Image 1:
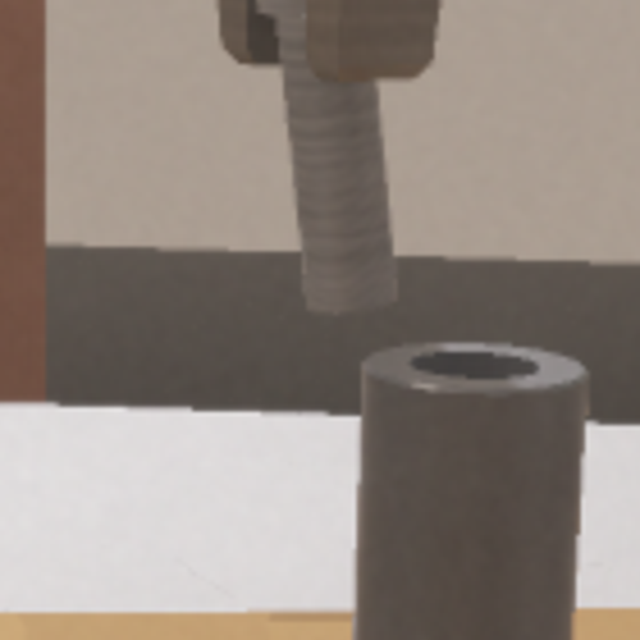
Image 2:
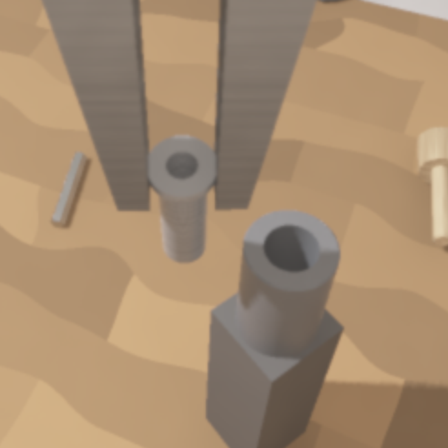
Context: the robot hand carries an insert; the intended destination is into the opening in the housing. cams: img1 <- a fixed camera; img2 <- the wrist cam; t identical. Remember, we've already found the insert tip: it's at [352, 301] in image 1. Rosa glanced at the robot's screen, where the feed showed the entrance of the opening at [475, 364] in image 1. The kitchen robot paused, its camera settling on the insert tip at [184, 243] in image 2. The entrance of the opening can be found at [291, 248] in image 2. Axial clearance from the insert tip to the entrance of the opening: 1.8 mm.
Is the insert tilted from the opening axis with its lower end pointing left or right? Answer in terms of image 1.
right
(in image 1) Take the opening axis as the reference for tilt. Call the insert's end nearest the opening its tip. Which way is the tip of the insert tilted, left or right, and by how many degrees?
Right, 7.3 degrees
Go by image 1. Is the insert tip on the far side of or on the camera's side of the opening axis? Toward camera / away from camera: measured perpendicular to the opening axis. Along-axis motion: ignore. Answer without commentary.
far side
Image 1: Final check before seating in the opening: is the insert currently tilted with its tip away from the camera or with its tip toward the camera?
It is tilted with its tip 4.0° away from the camera.
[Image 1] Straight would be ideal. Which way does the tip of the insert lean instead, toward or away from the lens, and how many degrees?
Away from the lens, 4.0°
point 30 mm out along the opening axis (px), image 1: [491, 17]
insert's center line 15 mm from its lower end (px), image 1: [336, 146]
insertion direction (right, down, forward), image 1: [-0.03, 0.97, 0.25]
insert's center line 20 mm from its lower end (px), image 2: [182, 195]
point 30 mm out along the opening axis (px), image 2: [311, 151]
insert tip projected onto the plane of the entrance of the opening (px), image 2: [184, 248]
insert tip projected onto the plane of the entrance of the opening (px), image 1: [351, 320]
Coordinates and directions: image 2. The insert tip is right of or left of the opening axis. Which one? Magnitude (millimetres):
21.6 mm left
